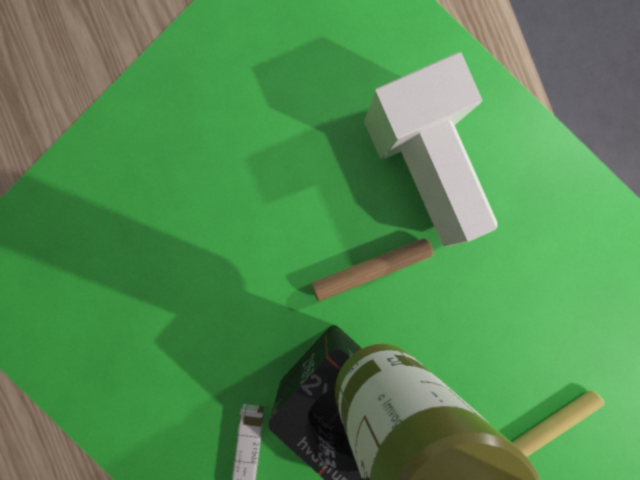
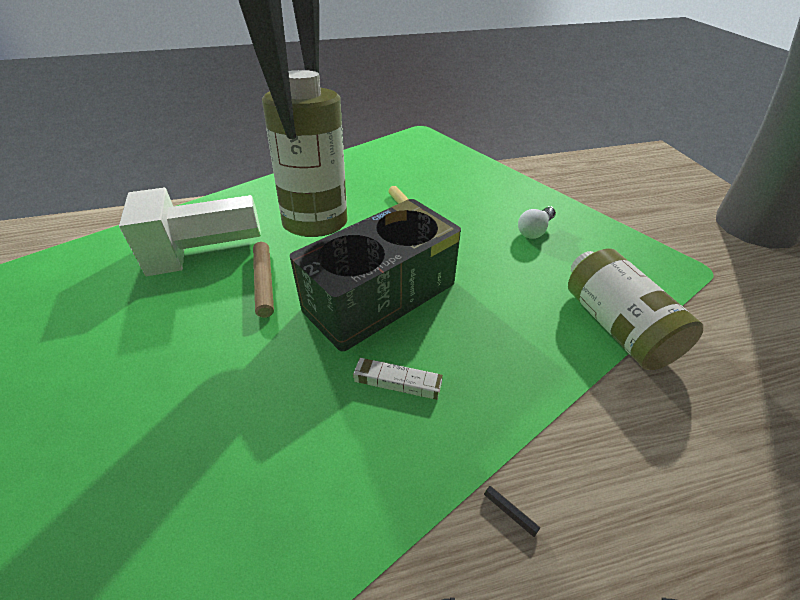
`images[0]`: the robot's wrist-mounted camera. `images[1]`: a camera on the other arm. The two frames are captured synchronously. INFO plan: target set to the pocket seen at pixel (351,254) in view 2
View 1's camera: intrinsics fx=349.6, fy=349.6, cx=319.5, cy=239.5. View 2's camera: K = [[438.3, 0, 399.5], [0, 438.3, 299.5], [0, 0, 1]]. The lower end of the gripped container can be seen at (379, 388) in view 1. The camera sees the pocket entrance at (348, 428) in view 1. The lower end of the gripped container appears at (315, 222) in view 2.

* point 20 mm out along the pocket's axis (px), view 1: (351, 448)
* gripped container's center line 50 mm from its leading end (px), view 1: (414, 440)
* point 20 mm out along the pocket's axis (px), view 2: (349, 233)
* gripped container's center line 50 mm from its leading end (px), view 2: (308, 158)
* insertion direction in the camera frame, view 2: [0.00, 0.72, 0.70]
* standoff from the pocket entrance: 16 mm
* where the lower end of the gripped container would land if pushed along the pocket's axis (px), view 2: (317, 239)
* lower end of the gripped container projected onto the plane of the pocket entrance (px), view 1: (374, 376)
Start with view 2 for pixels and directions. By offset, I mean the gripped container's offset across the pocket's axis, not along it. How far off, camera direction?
24 mm too far from the camera.
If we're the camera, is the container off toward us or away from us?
away from us
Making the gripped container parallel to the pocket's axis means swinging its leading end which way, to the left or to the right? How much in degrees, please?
right, 2°
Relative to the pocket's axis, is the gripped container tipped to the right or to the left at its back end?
right
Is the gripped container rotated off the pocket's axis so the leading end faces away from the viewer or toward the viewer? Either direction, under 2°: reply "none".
toward
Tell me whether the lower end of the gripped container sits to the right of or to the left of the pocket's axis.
left
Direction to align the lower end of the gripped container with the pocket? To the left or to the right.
right
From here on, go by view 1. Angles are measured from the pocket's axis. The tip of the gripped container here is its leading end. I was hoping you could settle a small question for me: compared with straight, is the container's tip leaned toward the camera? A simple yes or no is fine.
Yes
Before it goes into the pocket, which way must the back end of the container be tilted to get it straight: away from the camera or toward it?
The back end must be tilted 2° toward the camera.
